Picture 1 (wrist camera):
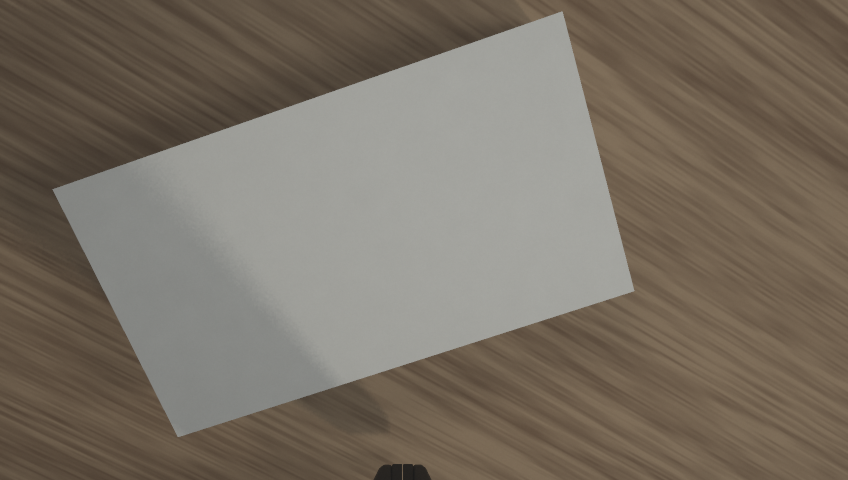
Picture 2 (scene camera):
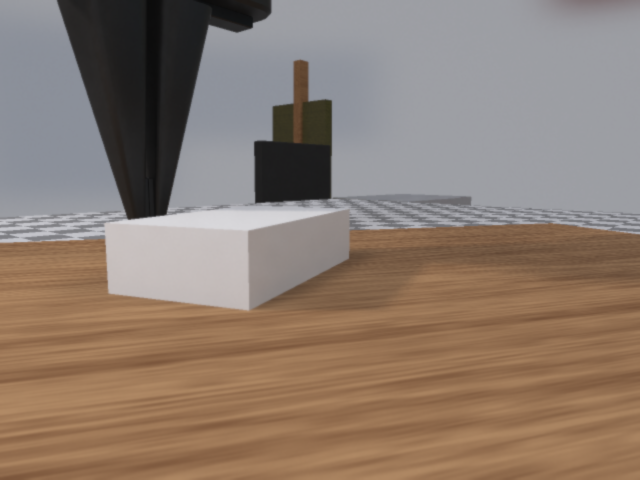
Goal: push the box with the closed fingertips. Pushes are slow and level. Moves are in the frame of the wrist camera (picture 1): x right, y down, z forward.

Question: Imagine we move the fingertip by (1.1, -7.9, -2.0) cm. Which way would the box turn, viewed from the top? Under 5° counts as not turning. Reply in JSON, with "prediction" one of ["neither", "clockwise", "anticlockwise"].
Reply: {"prediction": "anticlockwise"}

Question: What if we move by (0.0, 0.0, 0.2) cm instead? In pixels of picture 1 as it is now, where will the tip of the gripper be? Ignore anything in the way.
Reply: (402, 468)
